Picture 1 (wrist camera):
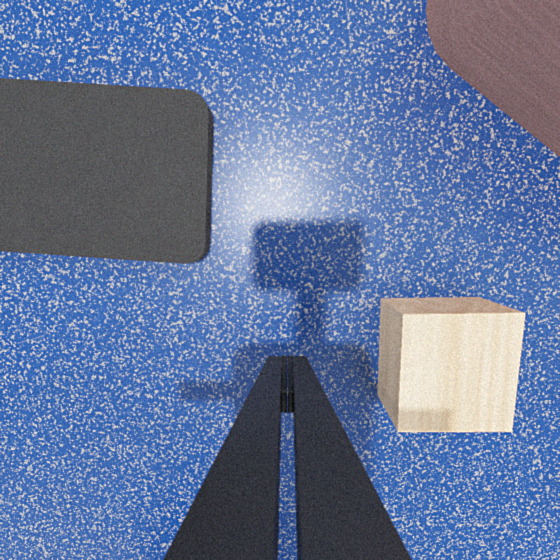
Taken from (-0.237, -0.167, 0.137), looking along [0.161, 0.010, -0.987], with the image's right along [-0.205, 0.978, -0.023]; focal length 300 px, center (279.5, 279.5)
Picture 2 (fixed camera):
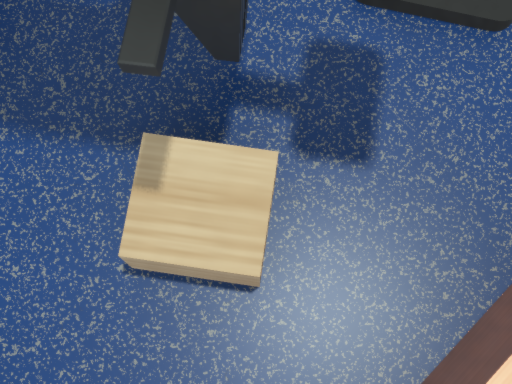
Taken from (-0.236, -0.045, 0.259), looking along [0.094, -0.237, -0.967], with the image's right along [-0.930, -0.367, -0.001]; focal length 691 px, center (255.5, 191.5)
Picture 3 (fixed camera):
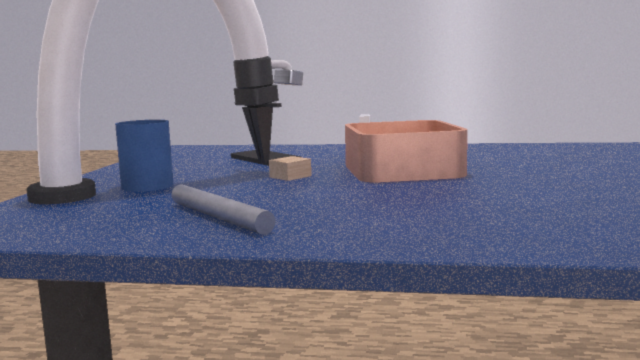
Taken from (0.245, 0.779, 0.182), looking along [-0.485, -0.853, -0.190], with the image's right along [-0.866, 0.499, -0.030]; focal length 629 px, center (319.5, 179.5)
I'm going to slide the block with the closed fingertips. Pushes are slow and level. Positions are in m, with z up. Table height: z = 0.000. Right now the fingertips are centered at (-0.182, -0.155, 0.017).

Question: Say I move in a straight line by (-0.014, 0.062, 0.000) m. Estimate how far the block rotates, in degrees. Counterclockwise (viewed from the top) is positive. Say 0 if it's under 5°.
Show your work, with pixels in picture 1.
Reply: The push goes from (287, 364) to (437, 362).
In picture 1, it goes mostly right.
The center of mass is at (441, 359). Projected to the push's height, it's at (444, 362).
The push's line passes through the center of mass.
Pushing right, through the center of mass, slides it with almost no turn.
Answer: 0

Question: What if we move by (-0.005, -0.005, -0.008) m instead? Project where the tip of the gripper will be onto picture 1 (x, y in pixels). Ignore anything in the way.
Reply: (278, 343)

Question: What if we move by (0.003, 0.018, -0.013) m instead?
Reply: (324, 366)
